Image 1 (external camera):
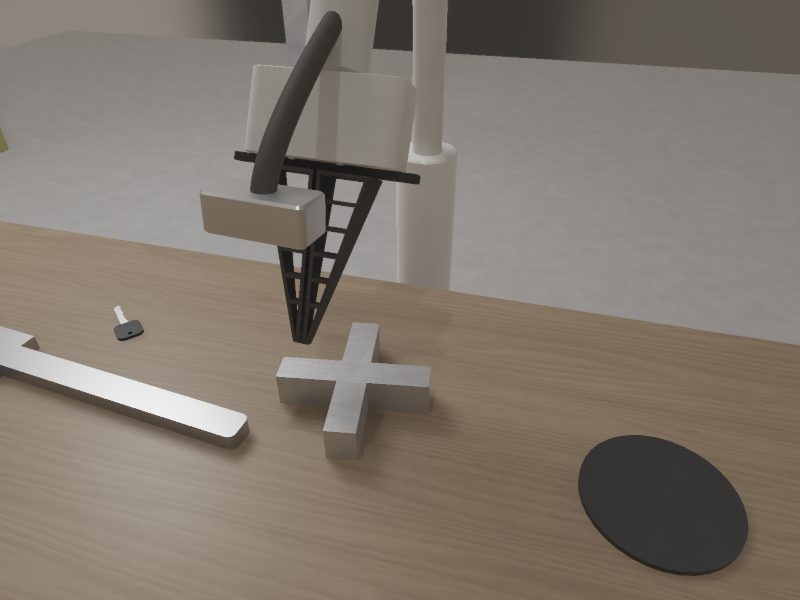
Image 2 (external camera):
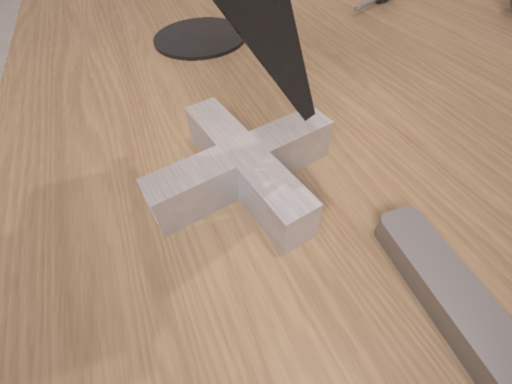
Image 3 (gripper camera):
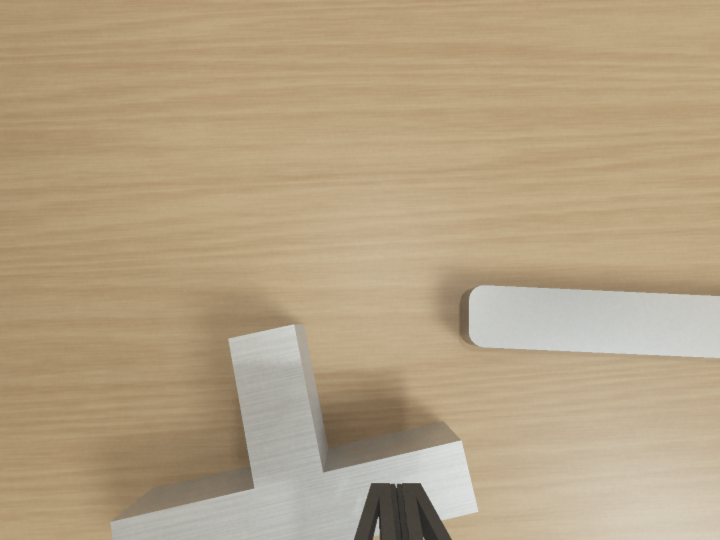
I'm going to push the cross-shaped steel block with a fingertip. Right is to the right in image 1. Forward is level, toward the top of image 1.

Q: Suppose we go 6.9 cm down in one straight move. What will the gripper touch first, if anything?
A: The cross-shaped steel block
